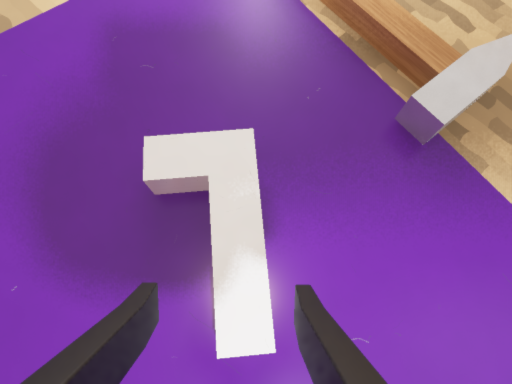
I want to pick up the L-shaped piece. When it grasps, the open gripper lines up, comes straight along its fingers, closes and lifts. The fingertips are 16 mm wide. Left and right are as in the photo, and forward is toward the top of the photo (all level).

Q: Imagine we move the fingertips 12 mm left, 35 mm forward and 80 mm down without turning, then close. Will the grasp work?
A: No.

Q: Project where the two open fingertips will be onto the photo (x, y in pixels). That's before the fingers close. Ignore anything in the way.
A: [179, 246] and [259, 247]
